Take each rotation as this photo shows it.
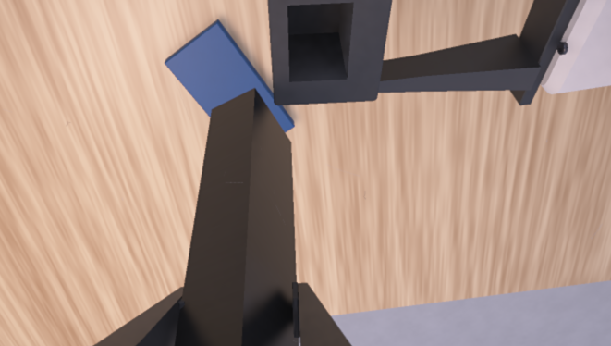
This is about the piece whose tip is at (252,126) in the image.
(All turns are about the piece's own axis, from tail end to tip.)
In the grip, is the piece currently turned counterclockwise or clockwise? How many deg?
counterclockwise, 27 degrees
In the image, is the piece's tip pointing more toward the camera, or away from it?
away
